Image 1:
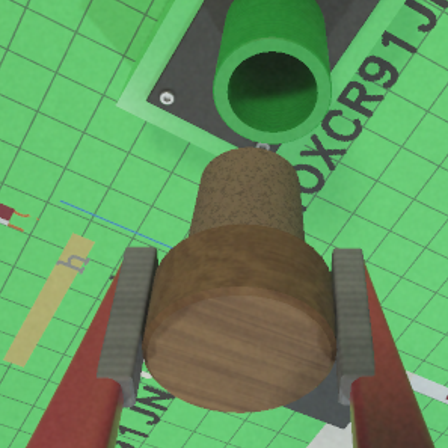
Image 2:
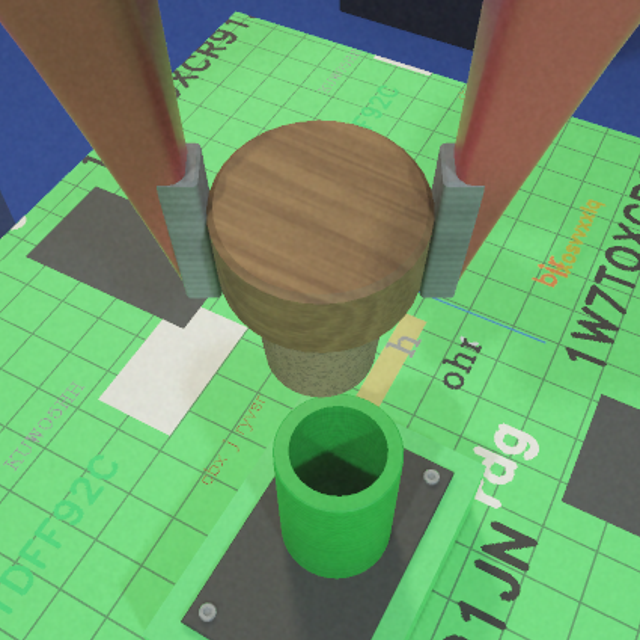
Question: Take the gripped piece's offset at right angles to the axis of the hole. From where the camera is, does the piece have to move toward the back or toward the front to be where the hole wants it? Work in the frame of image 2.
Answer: back

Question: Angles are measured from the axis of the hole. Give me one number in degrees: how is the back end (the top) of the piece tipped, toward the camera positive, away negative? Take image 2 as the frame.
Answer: +7.1°

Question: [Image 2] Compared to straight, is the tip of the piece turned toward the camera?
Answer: No

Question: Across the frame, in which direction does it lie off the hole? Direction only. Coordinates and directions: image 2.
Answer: left
